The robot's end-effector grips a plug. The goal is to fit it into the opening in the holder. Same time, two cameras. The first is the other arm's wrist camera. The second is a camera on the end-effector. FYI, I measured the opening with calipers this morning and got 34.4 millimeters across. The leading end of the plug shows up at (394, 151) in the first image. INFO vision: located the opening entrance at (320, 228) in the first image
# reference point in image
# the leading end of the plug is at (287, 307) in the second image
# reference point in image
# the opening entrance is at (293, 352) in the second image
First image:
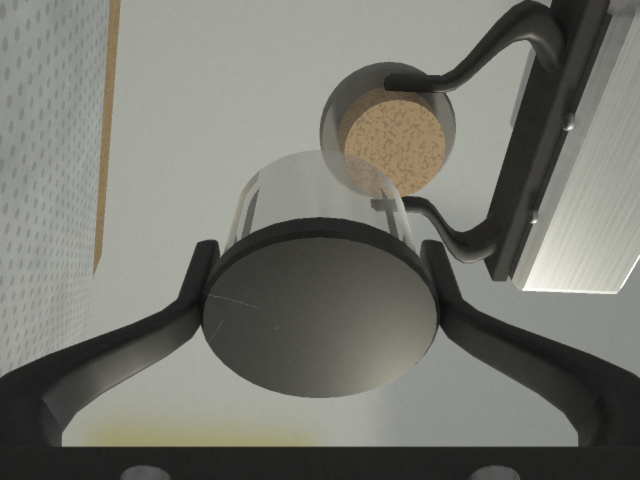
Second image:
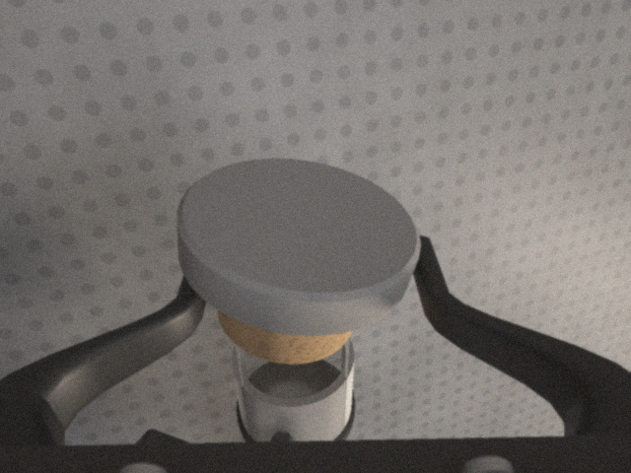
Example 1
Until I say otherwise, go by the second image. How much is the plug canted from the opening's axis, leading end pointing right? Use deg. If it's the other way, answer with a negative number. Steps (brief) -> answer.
Leading end at (287, 307)
20 mm back along its center line: (298, 237)
If it were straight, that would be at (282, 236)
The difference has a component of 16.1 px right
At about 4.97 px/mm, that's 16.1 / 4.97 = 3.2 mm
Its tail end leans asin(3.2 / 20) = 9° that way, so its leading end points left
Final answer: -9

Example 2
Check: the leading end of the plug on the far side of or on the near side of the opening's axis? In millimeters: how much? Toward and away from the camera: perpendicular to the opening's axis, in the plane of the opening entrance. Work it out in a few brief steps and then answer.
The second image: leading end at (287, 307), opening at (293, 352)
The first image: leading end at (394, 151), opening at (320, 228)
Let g be the gap along the axis, d the offset away from the second image's camera, and s the offset to the right in the second image
s ≈ -0.9 mm
In the second image it looks 10.0 mm out along the axis: 0.64 g + 0.77 d = 10.0
In the first image it looks 23.2 mm across the axis (right is positive): -0.99 d - 0.11 s = 23.2
Solving: g = 43.7 mm, d = -23.3 mm
Final answer: near side, 23.3 mm

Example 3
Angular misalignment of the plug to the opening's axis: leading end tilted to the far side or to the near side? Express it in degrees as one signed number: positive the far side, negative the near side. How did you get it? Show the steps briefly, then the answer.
If it were straight, the plug would be seen about 46° from end-on
It's seen about 45° from end-on
Its tail end leans 46 - 45 = 1° to the near side, so its leading end points to the far side
Final answer: 1

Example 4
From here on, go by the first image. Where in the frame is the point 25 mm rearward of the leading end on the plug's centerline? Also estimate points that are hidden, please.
(384, 131)

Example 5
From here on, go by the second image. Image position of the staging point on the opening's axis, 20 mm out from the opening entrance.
(290, 308)

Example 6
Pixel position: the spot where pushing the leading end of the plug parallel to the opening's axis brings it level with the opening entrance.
(294, 417)

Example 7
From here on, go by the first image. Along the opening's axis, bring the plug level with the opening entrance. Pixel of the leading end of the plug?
(418, 233)
